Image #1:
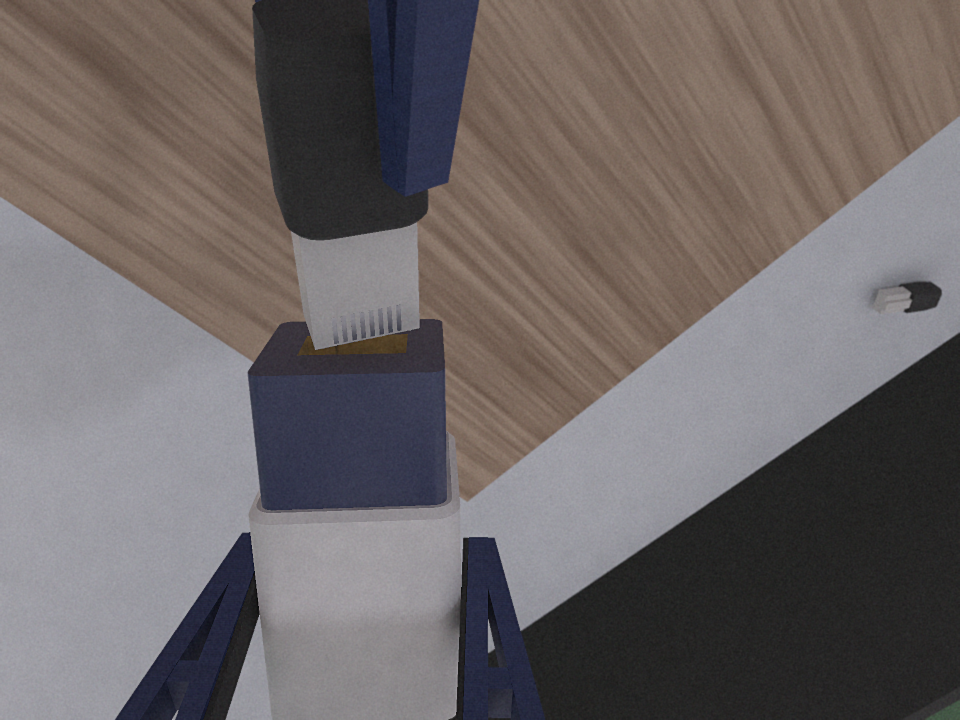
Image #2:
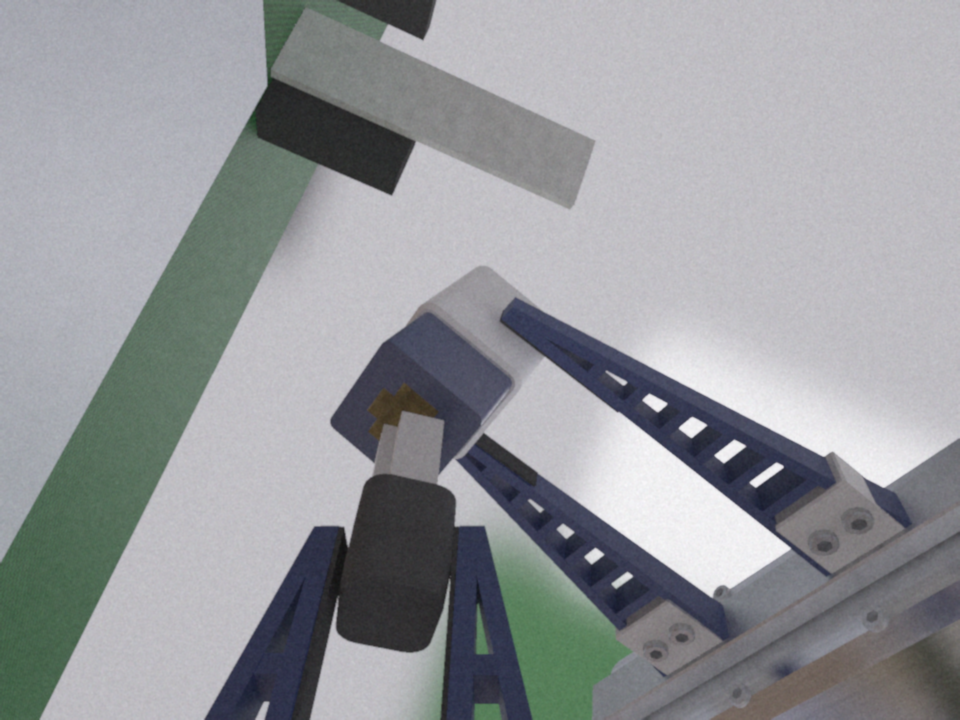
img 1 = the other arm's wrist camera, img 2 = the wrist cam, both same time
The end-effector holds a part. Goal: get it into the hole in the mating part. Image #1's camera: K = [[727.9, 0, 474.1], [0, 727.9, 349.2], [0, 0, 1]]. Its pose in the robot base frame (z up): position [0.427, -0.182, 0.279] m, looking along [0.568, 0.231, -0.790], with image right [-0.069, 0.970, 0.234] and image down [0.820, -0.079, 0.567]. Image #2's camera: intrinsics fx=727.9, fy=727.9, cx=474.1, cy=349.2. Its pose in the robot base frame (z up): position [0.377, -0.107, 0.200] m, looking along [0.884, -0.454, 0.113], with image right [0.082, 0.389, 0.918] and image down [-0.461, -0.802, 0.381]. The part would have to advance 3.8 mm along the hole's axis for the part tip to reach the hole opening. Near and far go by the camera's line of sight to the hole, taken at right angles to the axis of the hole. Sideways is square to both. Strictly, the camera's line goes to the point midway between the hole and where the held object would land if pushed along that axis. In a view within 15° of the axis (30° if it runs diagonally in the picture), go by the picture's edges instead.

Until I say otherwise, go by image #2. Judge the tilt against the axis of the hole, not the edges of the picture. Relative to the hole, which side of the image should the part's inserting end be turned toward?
Right
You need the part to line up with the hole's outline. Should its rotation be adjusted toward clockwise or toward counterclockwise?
It should be adjusted toward clockwise.
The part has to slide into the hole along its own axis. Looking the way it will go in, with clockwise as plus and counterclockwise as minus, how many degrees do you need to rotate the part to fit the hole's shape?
+17.7°
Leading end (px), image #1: (361, 322)
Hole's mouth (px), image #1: (354, 344)
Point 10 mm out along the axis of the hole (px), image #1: (350, 261)
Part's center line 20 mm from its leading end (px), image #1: (346, 155)
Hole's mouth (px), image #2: (402, 421)
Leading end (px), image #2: (415, 442)
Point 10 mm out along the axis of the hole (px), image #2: (374, 449)
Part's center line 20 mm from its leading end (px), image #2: (400, 538)
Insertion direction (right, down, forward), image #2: [0.34, -0.33, 0.88]
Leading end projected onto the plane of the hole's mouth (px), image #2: (424, 432)
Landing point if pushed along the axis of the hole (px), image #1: (362, 354)
